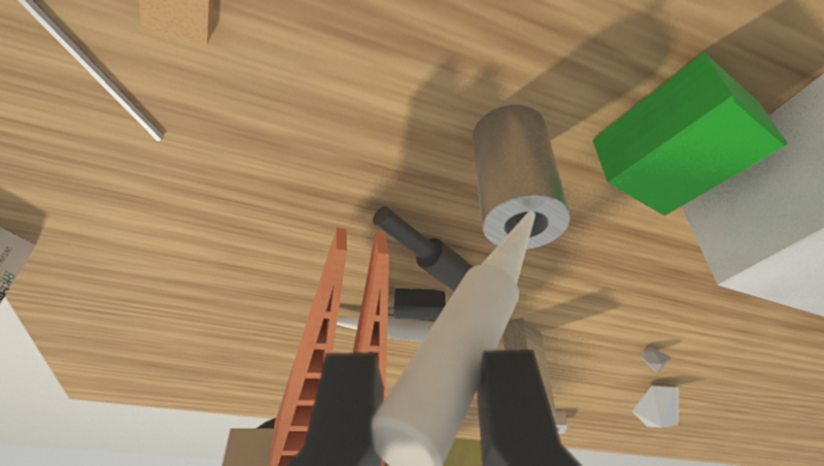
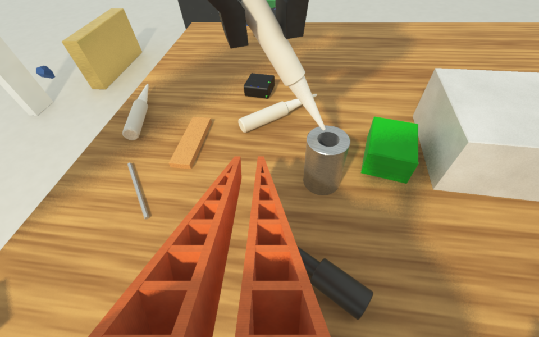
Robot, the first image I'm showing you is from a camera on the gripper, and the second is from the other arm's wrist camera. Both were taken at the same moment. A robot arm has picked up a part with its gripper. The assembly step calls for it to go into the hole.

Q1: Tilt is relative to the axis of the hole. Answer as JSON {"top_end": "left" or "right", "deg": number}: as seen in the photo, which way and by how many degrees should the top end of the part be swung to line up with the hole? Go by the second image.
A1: {"top_end": "right", "deg": 32}
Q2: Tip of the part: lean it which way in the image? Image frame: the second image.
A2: Left
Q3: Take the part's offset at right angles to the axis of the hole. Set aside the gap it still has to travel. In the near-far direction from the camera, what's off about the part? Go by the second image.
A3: It's too far from the camera.
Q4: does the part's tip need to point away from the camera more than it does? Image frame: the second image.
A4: yes
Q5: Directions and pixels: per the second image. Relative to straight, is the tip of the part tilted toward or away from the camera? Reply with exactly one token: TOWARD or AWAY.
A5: TOWARD
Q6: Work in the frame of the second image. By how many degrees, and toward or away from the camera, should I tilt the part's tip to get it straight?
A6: 4 degrees, away from the camera.
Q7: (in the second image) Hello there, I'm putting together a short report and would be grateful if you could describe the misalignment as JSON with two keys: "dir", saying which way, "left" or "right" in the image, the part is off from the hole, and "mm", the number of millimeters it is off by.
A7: {"dir": "left", "mm": 3.8}
